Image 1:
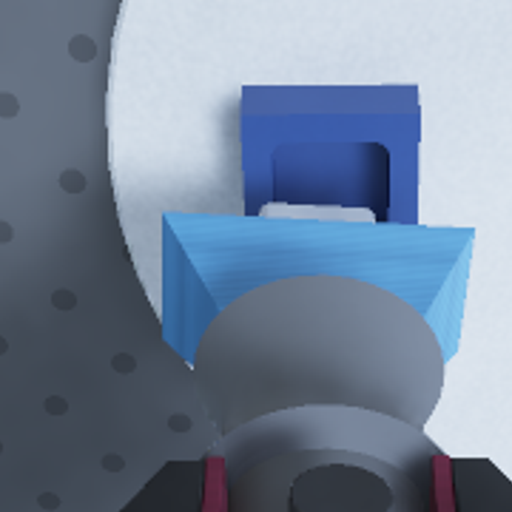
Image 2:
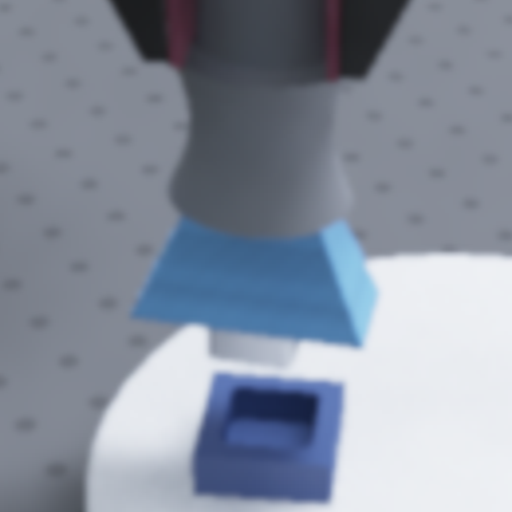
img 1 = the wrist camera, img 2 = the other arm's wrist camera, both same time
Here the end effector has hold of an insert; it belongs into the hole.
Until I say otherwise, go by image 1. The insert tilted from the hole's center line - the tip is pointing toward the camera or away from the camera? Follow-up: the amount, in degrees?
1° away

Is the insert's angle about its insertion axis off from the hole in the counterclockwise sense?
No.

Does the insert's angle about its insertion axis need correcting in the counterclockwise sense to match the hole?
Yes.

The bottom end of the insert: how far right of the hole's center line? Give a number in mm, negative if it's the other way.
-1.6

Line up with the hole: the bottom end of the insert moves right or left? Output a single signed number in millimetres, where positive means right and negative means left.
1.6

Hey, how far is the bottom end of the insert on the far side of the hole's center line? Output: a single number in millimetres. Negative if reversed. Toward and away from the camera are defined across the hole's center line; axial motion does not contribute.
-0.1

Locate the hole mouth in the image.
(331, 196)

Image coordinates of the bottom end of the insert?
(314, 254)

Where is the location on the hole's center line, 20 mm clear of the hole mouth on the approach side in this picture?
(332, 308)

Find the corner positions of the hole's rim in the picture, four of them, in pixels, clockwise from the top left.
(271, 143), (390, 142), (388, 248), (274, 249)

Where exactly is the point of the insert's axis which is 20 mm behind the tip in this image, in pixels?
(319, 376)

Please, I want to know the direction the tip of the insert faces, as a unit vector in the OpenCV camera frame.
[-0.04, -0.66, 0.75]

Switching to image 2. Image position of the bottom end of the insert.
(257, 341)

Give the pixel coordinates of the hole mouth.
(271, 416)

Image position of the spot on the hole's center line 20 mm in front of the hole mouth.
(270, 280)

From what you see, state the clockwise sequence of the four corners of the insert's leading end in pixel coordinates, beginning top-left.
(225, 313), (305, 324), (290, 371), (206, 359)

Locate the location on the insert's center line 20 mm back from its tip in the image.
(260, 193)

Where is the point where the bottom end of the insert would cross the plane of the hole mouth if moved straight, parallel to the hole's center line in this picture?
(257, 415)

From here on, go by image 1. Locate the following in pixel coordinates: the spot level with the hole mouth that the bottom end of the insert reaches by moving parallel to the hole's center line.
(314, 196)

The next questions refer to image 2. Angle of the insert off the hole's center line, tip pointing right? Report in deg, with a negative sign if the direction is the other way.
-1
